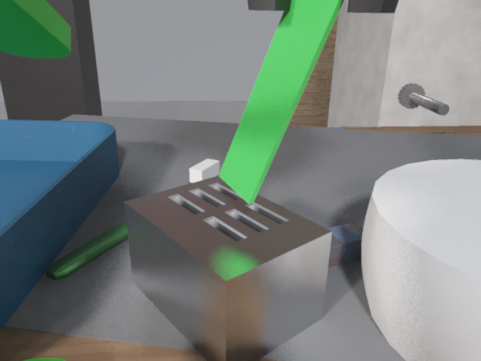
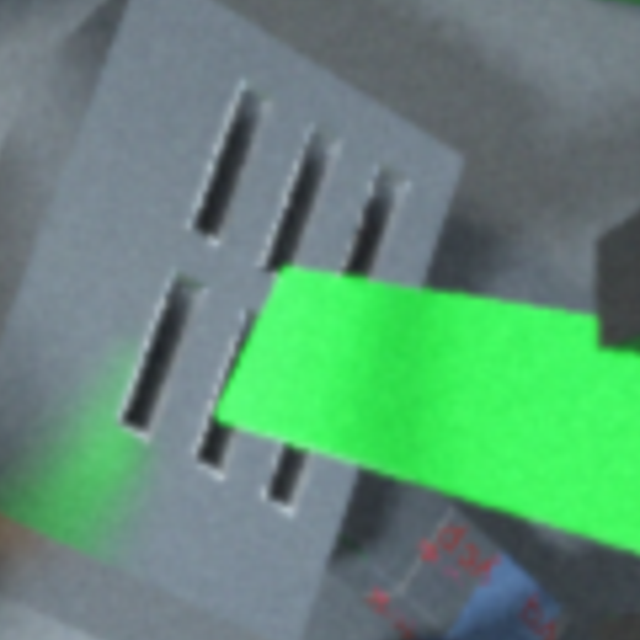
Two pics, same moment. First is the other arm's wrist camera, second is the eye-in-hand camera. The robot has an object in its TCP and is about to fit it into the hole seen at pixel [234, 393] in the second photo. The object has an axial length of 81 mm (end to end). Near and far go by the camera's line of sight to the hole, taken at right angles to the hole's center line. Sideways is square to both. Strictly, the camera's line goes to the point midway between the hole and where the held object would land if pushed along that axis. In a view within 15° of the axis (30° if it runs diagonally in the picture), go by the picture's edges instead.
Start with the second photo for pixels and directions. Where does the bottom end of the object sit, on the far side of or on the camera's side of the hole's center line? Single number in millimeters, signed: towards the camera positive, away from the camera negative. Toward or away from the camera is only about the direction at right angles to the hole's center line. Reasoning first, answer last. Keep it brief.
The second photo: tip at (256, 346), hole at (234, 393)
The first photo: tip at (235, 189), hole at (245, 220)
Let g be the gap along the axis, d the offset away from the second photo's camera, and s the offset downward in the second photo
s ≈ -3.6 mm
In the second photo it looks 3.8 mm out along the axis: 0.5 g + 0.87 d + 0.02 s = 3.8
In the first photo it looks 10.0 mm out along the axis: 0.88 g + 0.47 d - 0.02 s = 10.0
Solving: g = 12.8 mm, d = -2.9 mm
Final answer: 2.9
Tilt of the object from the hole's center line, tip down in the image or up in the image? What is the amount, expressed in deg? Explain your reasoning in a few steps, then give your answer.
Tip at (256, 346)
50 mm back along its center line: (602, 428)
If it were straight, that would be at (569, 201)
The difference has a component of 222.4 px down in the image
At about 12.98 px/mm, that's 222.4 / 12.98 = 17.1 mm
Its rear end leans asin(17.1 / 50) = 20° that way, so its tip points up in the image
Final answer: up, 20 deg
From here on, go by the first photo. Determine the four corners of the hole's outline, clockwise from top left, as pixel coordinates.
(226, 212), (234, 209), (266, 228), (259, 231)
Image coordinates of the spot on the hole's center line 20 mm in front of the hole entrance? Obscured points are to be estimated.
(247, 166)
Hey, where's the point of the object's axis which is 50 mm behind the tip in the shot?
(296, 43)
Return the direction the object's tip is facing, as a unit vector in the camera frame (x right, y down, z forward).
[-0.36, 0.84, 0.42]
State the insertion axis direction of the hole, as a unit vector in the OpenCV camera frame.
[-0.02, 0.92, 0.39]
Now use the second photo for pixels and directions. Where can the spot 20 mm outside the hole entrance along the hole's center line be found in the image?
(326, 354)
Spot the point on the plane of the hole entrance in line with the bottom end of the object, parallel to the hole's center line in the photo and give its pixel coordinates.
(201, 371)
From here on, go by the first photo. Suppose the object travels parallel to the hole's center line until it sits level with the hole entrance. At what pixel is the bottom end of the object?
(235, 223)
